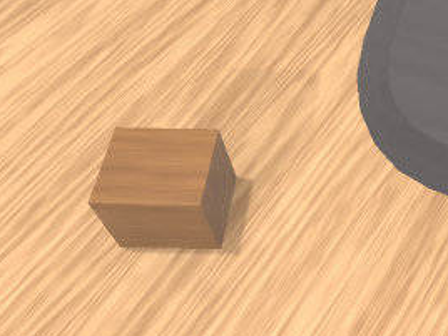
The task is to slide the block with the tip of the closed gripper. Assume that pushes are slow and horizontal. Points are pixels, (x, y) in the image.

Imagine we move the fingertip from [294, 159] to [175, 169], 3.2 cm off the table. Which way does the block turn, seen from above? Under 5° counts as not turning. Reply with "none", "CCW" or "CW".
none

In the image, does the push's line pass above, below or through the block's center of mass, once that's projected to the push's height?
Through it

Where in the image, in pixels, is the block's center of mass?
[168, 189]
